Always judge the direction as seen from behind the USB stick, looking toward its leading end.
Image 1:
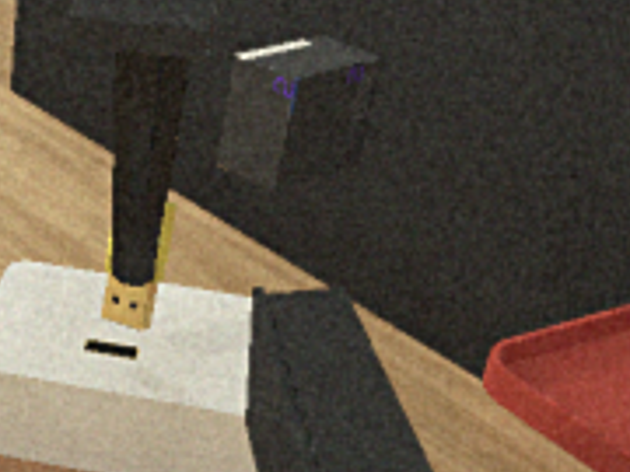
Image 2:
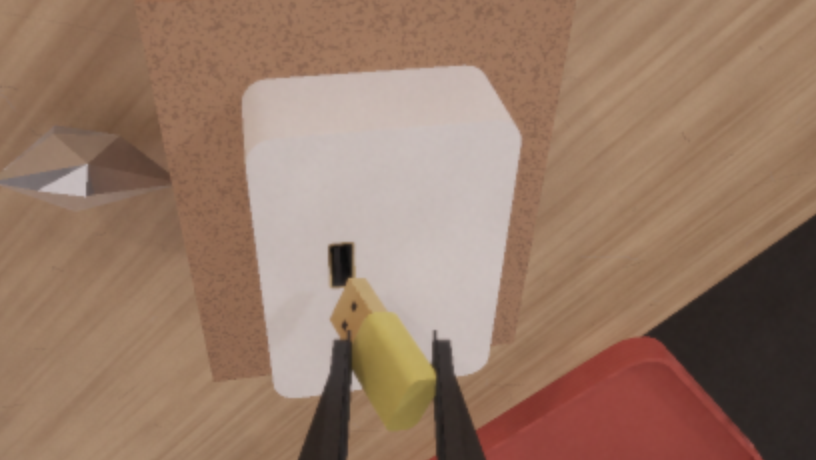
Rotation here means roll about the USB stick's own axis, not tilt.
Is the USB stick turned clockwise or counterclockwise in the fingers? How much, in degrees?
26° clockwise
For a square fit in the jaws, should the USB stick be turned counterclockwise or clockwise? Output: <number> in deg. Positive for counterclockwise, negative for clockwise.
26
